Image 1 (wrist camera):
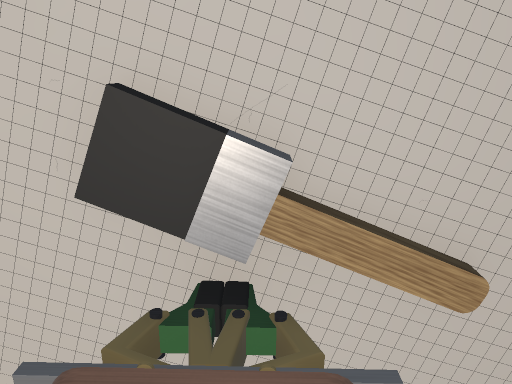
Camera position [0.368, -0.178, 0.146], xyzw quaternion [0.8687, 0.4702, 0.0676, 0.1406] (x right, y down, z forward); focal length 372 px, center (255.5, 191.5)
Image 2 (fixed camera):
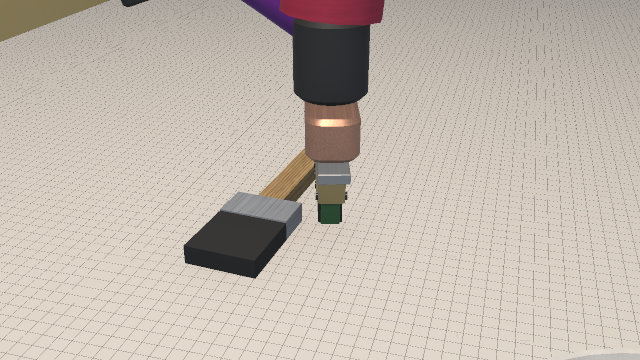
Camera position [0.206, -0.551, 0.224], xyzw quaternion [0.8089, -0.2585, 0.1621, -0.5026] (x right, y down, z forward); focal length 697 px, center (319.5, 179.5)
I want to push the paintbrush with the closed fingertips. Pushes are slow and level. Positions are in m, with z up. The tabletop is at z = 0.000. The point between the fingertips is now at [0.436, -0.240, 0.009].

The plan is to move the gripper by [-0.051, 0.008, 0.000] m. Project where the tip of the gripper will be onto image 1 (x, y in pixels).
[168, 189]

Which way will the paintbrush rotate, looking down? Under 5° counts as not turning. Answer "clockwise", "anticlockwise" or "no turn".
clockwise
